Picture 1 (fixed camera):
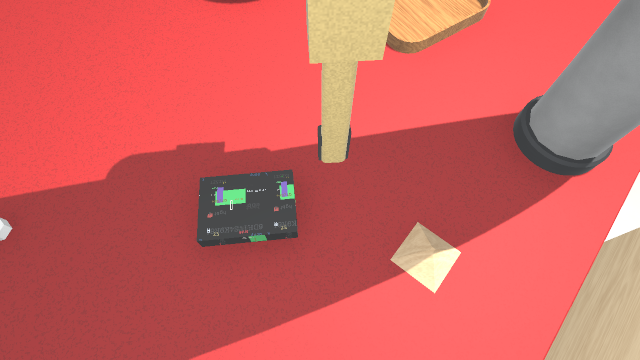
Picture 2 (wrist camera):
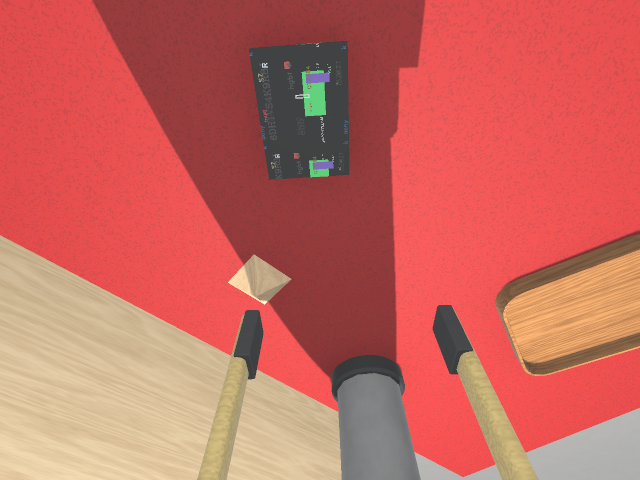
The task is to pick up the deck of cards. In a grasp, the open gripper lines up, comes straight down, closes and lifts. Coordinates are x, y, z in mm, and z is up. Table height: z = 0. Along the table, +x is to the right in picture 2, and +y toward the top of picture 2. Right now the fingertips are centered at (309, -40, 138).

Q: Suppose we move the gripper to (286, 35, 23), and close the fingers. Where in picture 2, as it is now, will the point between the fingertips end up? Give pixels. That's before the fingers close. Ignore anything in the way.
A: (305, 114)

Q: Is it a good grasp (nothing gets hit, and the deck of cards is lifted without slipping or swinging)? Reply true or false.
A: false

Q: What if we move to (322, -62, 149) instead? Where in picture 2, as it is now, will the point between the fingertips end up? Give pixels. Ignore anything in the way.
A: (372, 367)

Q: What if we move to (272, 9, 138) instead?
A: (264, 236)
